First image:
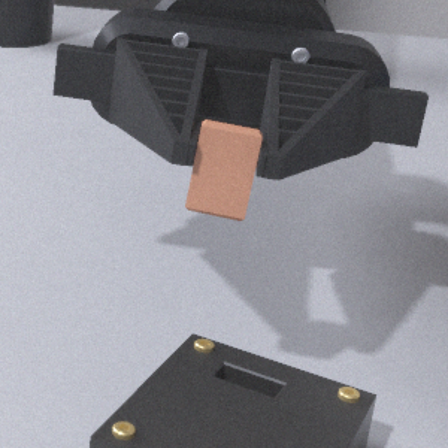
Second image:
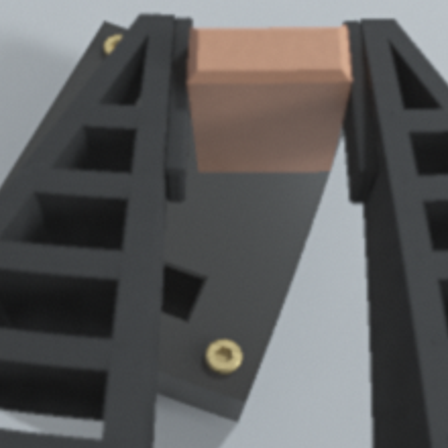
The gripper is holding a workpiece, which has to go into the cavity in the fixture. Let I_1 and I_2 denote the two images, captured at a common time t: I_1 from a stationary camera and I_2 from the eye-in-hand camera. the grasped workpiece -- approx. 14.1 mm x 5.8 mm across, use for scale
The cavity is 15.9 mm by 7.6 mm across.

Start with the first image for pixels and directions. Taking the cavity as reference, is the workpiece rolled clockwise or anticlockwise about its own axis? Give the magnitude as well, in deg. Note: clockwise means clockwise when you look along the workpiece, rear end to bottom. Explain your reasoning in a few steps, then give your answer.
Across its bottom, its midline runs from (188, 208) to (240, 218)
Matched to the cavity, that would run from (190, 206) to (238, 220)
So it's rolled about 19° anticlockwise
So: 19 degrees anticlockwise
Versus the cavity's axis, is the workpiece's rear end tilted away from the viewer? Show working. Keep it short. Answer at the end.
If it were straight, the workpiece would be seen about 69° from end-on
It's seen about 75° from end-on
Its rear end leans 75 - 69 = 6° away from the viewer, so its bottom points toward the viewer
So: Yes
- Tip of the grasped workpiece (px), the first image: (214, 213)
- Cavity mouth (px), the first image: (248, 379)
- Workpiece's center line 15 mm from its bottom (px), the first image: (226, 153)
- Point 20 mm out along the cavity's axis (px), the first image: (259, 307)
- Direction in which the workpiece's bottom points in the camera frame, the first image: [-0.16, 0.96, 0.22]
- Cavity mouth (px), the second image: (146, 280)
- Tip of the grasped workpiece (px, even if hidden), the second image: (264, 151)
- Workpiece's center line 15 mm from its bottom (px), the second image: (267, 85)
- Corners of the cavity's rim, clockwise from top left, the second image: (109, 242), (204, 278), (186, 320), (88, 282)
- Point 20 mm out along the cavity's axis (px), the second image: (143, 226)
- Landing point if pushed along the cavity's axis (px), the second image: (237, 288)
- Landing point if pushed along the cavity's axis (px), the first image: (193, 368)
